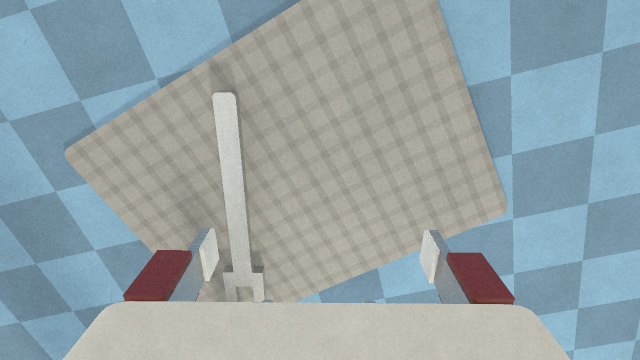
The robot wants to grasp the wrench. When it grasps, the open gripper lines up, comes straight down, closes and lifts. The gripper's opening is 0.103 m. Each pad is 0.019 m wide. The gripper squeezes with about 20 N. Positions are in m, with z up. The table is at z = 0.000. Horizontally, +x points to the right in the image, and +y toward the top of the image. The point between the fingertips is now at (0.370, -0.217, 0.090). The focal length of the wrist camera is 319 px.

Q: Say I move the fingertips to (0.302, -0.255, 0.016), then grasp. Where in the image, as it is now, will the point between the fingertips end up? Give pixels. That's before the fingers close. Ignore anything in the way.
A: (231, 228)

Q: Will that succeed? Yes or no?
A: No
